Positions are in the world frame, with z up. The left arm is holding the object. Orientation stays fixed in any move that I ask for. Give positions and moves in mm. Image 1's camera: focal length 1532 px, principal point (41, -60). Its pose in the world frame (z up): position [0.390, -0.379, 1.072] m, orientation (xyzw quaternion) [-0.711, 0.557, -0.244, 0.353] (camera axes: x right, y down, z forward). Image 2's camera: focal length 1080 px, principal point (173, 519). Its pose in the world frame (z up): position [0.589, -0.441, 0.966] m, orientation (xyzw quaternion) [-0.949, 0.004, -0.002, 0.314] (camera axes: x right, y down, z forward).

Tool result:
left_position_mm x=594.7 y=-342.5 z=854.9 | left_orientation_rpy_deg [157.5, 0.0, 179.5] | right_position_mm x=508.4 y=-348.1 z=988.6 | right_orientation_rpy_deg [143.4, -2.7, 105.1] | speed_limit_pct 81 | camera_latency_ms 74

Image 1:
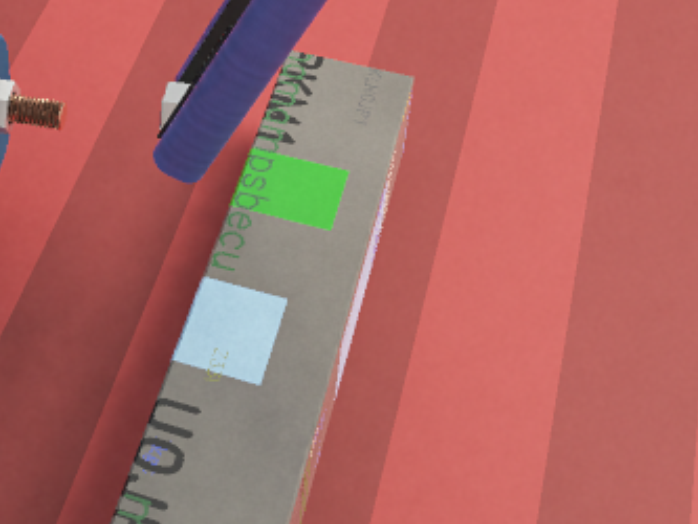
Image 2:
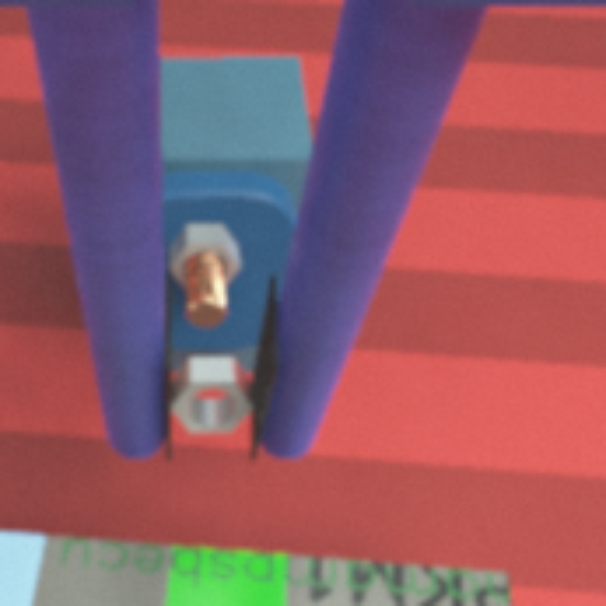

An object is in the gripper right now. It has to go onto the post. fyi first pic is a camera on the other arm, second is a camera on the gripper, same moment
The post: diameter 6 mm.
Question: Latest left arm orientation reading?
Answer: [157.5, 0.0, 179.5]
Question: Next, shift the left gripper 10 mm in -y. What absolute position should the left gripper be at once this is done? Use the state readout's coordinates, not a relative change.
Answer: x=594.7 y=-352.5 z=854.9
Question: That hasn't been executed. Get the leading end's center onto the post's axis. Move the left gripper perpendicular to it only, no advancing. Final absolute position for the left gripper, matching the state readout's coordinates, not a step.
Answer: x=594.8 y=-342.5 z=848.1
